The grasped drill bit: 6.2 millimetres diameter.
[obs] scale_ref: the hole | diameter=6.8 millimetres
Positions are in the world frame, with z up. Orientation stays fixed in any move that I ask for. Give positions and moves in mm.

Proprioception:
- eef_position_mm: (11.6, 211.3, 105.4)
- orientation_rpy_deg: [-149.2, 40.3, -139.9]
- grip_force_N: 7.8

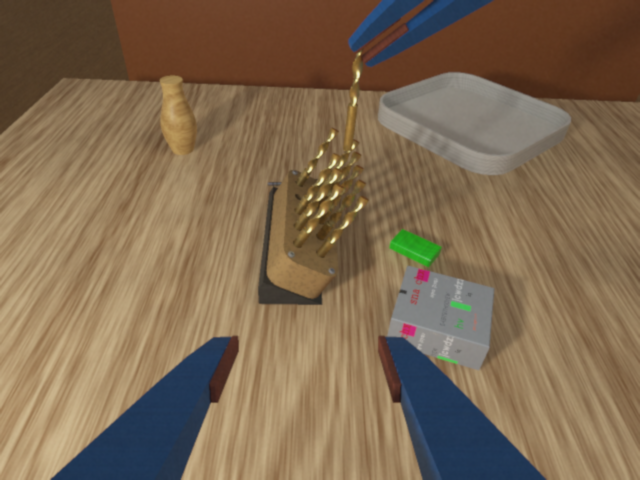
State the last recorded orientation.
[-149.2, 40.3, -139.9]
